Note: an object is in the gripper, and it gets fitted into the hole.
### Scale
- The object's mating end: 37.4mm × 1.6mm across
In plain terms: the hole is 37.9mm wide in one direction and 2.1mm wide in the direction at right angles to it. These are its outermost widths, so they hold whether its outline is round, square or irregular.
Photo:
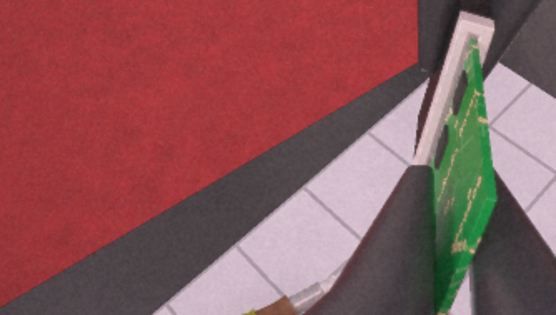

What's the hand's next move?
It's lined up and straight, so push it straight in.

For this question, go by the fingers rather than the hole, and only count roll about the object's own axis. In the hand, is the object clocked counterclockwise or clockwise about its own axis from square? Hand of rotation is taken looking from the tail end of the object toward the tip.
Clockwise

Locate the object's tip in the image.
(451, 108)

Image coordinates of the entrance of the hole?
(451, 107)

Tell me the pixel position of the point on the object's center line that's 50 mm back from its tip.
(451, 237)

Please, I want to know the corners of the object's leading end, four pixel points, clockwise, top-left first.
(471, 38), (477, 40), (433, 172), (427, 170)

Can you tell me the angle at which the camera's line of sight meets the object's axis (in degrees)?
26°

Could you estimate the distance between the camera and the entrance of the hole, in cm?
14.9 cm

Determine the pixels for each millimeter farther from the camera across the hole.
3.7

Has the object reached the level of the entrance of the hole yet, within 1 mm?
Yes

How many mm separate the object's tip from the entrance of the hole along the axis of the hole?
0.6 mm

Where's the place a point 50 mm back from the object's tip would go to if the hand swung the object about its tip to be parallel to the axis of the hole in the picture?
(450, 236)

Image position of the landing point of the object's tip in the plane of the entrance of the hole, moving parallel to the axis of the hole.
(451, 107)

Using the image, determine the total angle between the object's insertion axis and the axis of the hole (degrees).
0°
